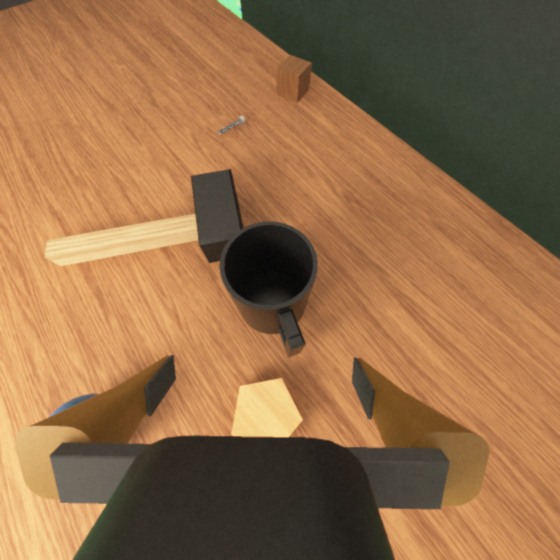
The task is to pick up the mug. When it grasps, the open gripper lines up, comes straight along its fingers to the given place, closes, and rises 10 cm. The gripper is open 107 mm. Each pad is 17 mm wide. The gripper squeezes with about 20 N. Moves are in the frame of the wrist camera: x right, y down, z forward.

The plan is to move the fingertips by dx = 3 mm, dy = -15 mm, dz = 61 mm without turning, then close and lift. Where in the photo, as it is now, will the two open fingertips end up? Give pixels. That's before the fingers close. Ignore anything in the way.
(209, 324) and (335, 326)

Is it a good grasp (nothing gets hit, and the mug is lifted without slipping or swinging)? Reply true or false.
true

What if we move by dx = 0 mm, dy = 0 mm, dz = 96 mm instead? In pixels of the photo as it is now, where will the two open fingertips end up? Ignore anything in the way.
(215, 333) and (324, 335)

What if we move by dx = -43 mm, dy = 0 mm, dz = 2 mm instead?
(106, 365) and (281, 368)

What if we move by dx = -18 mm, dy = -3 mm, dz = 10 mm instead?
(154, 357) and (319, 359)

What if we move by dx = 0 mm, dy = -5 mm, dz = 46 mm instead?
(199, 340) and (335, 341)
